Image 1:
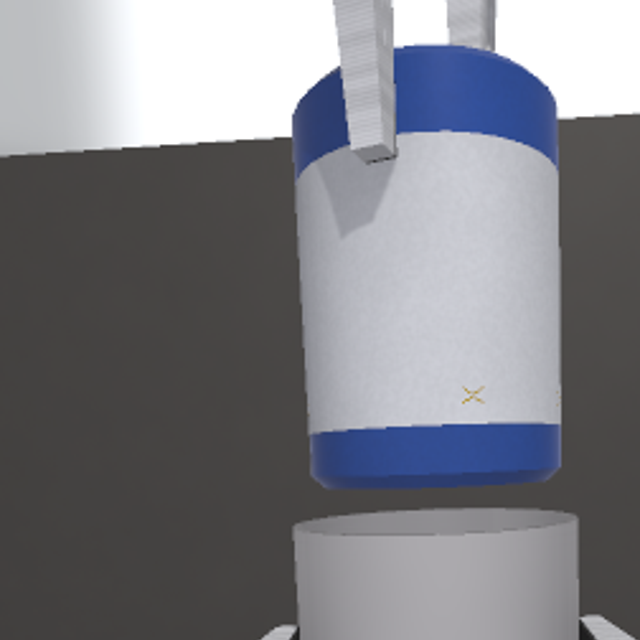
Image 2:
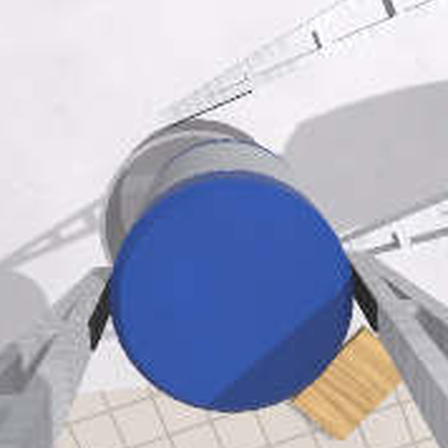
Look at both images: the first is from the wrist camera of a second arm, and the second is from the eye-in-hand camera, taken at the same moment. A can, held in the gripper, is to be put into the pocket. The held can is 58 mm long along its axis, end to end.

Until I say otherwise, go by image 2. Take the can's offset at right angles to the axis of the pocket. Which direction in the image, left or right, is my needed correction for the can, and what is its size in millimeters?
Left, 8 mm

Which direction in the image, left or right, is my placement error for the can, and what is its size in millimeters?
Right, 8 mm

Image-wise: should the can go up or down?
Down

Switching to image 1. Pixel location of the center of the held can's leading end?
x=436, y=483

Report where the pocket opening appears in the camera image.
x=434, y=519

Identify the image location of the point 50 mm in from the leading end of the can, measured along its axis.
x=425, y=170

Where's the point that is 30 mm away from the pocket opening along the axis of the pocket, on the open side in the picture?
x=429, y=351

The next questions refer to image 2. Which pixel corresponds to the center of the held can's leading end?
x=226, y=219

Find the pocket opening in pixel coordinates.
x=196, y=227

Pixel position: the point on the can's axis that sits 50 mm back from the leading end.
x=230, y=287

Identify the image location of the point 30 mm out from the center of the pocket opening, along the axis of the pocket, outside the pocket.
x=193, y=261

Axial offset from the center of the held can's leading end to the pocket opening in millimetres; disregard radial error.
7 mm

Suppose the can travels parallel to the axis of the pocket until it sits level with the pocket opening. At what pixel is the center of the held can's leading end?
x=225, y=213

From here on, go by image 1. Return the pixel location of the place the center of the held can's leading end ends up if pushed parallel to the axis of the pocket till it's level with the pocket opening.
x=437, y=523
